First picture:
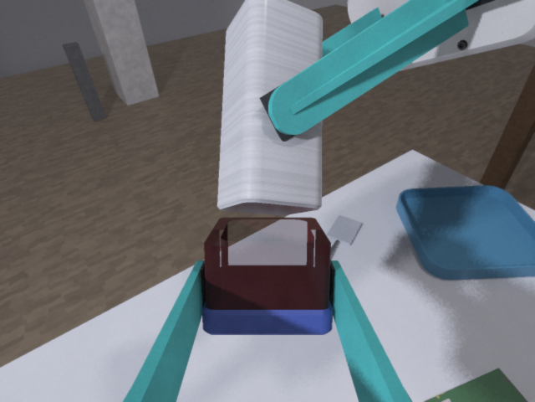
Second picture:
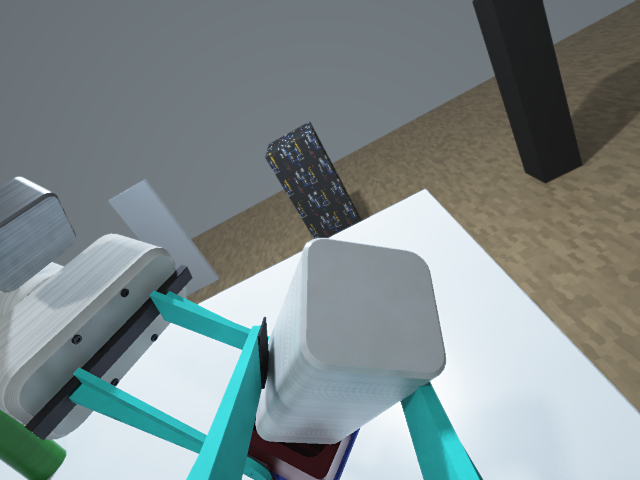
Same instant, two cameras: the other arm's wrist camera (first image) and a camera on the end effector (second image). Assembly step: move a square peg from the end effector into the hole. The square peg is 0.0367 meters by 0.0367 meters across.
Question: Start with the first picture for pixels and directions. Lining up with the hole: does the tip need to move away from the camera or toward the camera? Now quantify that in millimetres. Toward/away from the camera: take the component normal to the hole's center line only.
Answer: 2 mm toward

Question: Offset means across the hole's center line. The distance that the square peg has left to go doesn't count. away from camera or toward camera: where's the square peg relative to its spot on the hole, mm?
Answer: away from camera, 2 mm

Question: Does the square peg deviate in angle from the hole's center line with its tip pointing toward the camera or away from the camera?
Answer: toward

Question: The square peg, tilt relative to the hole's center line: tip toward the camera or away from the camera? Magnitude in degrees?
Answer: 18° toward

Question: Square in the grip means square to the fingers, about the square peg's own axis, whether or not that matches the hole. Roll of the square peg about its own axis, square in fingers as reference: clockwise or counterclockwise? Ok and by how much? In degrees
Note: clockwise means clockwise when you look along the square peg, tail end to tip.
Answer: 1° clockwise

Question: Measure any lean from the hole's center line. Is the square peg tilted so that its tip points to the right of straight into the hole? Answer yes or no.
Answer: no

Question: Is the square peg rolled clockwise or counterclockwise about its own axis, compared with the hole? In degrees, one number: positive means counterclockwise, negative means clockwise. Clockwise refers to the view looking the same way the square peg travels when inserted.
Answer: 27

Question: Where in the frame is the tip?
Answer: x=267, y=209

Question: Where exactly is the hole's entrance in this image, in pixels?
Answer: x=267, y=229

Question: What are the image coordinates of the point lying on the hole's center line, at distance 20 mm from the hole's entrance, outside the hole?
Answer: x=267, y=182

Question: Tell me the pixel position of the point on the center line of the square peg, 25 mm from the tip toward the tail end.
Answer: x=269, y=153

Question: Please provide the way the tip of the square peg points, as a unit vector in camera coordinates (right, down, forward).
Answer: [-0.03, 0.99, -0.15]

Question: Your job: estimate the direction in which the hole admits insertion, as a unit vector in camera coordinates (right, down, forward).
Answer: [0.00, 0.99, 0.17]

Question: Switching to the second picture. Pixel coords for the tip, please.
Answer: x=301, y=395

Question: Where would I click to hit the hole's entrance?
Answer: x=298, y=401

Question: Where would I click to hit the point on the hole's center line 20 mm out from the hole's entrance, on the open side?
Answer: x=294, y=379

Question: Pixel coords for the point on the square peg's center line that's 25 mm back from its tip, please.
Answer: x=315, y=376

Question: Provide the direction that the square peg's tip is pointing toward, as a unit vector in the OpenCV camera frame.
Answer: [-0.24, 0.57, 0.78]

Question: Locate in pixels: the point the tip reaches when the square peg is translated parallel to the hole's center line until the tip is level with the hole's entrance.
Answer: x=302, y=403

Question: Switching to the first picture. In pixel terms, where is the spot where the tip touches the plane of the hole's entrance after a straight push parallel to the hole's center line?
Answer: x=267, y=227
